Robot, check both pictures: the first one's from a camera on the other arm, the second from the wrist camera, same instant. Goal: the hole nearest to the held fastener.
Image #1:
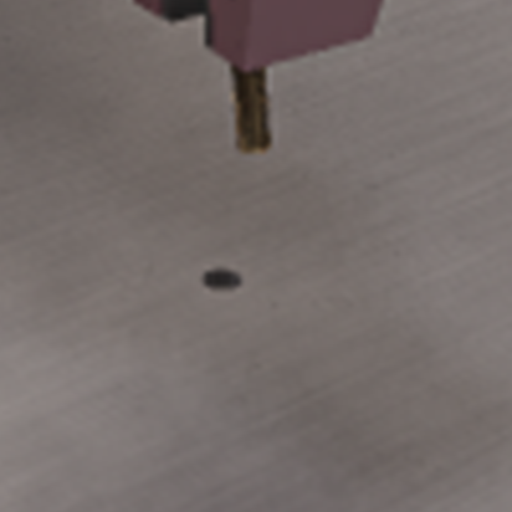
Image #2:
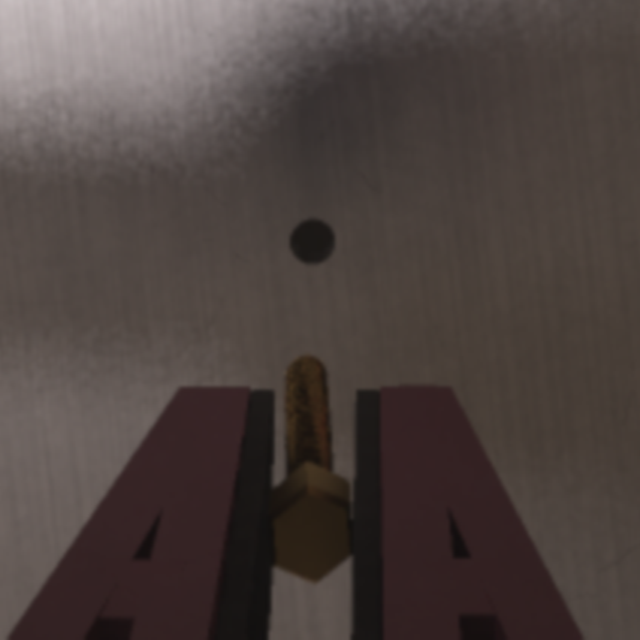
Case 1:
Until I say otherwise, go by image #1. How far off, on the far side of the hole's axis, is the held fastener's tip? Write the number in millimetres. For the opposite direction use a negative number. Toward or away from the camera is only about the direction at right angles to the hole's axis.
1.9
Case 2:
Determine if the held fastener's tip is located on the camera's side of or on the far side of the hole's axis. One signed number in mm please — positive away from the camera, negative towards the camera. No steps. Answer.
1.9
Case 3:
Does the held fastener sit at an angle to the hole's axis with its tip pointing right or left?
Right
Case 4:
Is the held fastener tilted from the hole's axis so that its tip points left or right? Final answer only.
Right
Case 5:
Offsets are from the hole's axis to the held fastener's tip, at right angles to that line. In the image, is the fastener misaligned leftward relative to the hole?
No
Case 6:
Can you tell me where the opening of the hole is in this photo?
[222, 279]
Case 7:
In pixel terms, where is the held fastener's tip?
[254, 147]
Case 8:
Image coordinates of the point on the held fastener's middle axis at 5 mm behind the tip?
[250, 94]
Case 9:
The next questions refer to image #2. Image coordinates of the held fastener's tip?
[306, 376]
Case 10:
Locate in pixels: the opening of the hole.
[312, 241]
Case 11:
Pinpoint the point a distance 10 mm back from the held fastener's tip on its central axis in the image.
[309, 463]
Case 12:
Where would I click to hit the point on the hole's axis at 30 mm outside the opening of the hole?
[288, 524]
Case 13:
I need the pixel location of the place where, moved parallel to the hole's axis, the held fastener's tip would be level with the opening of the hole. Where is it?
[313, 280]
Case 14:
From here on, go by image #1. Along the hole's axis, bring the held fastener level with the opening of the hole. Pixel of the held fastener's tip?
[249, 270]
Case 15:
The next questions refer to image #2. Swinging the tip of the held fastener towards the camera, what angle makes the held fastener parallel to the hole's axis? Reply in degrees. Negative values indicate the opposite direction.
5
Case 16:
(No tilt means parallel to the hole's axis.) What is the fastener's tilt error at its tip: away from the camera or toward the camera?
The tip is off by 5° away from the camera.
